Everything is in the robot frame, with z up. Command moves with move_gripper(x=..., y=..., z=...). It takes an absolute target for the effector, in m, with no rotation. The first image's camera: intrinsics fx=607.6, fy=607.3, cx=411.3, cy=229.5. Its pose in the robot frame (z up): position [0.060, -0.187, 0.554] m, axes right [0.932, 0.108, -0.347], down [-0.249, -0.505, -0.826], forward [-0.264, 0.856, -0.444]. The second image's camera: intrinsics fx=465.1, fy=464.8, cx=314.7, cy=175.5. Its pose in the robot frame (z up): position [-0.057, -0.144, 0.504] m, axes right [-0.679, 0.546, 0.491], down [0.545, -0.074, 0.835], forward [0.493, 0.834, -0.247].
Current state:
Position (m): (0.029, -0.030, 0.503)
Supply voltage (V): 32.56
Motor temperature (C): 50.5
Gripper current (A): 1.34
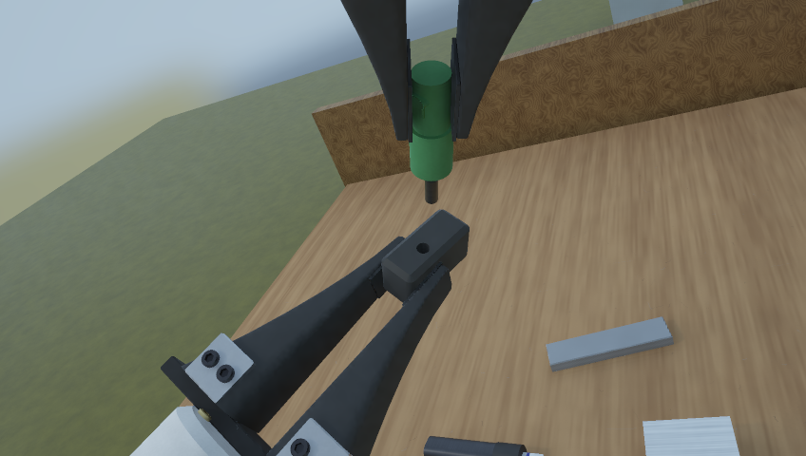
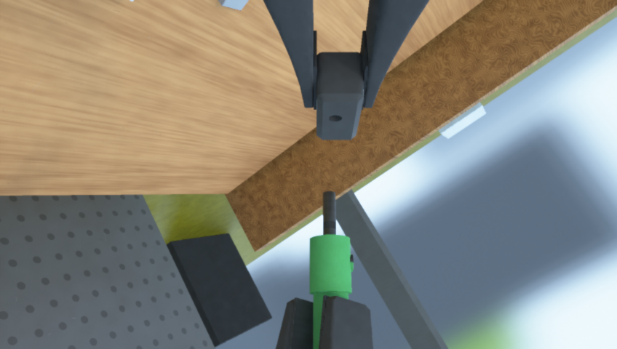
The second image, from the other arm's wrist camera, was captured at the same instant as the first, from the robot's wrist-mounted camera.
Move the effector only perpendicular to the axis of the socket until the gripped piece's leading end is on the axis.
move_gripper(x=0.027, y=-0.030, z=0.504)
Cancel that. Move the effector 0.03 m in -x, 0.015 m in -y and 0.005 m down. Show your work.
Now at (0.029, -0.030, 0.503)
Move by (-0.030, -0.015, -0.005)
x: 0.029 - 0.030 = -0.001
y: -0.030 - 0.015 = -0.045
z: 0.503 - 0.005 = 0.498
=> move_gripper(x=-0.001, y=-0.045, z=0.498)
